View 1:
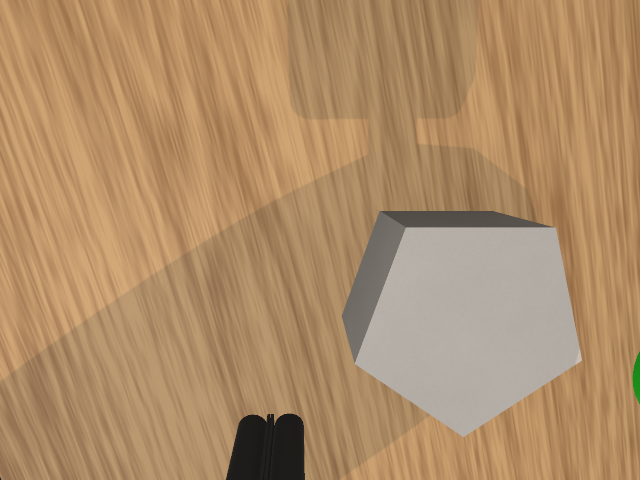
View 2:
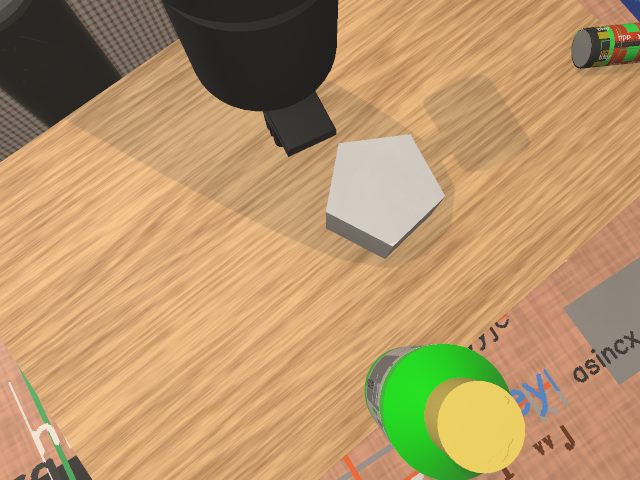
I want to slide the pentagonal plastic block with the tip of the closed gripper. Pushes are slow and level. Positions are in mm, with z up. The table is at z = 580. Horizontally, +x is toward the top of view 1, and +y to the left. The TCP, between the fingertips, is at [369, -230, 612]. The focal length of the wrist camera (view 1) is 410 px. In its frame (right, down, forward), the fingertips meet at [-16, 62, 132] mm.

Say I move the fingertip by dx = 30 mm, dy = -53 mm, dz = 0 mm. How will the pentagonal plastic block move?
It slides along with almost no turn.

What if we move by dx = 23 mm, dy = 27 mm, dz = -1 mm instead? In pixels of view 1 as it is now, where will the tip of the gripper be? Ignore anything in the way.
[182, 367]

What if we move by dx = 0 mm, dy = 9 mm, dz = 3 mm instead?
[240, 439]

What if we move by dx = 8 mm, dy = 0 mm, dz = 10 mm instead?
[268, 429]

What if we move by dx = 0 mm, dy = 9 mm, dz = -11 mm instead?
[247, 412]

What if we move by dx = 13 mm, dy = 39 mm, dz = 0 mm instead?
[143, 399]

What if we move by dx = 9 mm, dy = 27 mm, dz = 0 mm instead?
[184, 409]
